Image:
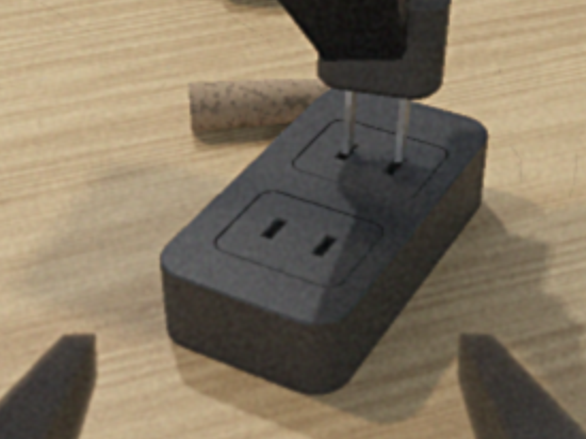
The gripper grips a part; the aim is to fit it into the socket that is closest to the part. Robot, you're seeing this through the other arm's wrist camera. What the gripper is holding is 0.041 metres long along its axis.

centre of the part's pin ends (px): (373, 153)
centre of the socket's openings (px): (370, 158)
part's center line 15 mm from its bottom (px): (378, 94)
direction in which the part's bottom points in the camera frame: [-0.03, 0.85, 0.52]
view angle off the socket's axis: 56 deg
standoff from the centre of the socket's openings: 1.6 mm
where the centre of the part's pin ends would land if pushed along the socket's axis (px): (373, 159)
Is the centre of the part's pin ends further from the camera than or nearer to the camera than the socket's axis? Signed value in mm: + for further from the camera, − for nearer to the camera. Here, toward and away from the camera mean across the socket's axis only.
-0.3
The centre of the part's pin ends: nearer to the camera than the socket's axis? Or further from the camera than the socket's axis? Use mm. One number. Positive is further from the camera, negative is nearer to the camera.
-0.3
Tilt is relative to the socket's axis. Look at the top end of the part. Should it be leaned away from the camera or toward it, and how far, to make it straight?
Toward the camera, 8 degrees
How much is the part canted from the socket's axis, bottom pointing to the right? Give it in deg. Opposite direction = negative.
-2
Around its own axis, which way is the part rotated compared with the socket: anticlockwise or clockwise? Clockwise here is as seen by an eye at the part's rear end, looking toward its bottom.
anticlockwise
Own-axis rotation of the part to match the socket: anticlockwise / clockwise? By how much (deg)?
13 deg clockwise
